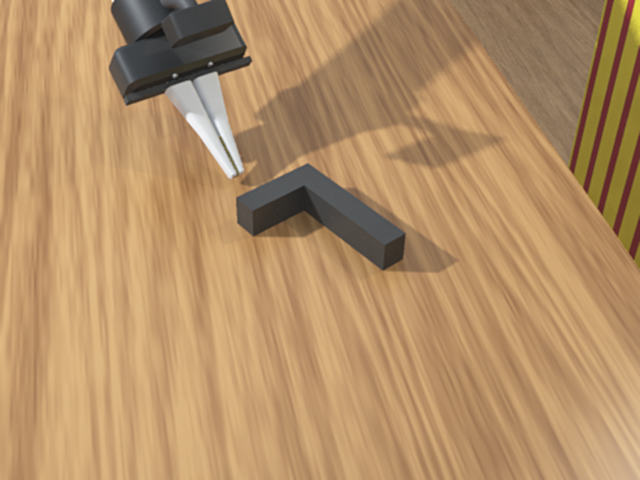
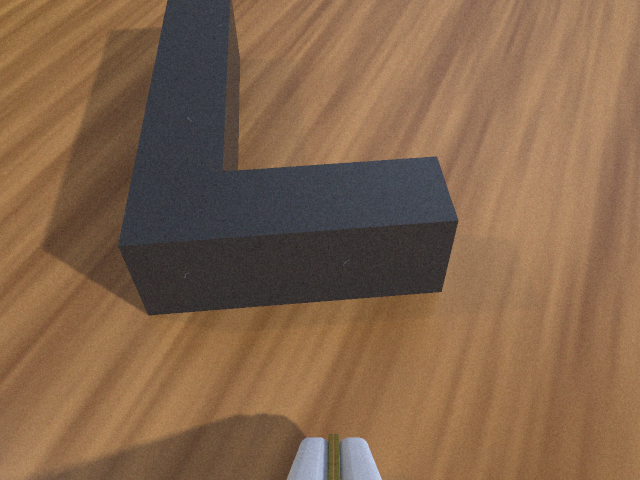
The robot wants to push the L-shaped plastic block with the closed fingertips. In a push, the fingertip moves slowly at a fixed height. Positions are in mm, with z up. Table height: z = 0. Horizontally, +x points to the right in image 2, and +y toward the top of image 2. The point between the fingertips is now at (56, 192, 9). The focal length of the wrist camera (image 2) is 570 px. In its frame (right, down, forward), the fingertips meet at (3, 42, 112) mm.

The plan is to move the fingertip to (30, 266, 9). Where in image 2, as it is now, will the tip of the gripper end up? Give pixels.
(240, 193)

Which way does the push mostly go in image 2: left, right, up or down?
up

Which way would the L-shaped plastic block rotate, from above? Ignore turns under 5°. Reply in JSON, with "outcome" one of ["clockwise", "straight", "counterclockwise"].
{"outcome": "straight"}

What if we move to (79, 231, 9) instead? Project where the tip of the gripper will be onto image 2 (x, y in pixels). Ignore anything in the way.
(429, 291)

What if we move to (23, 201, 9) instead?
(175, 410)
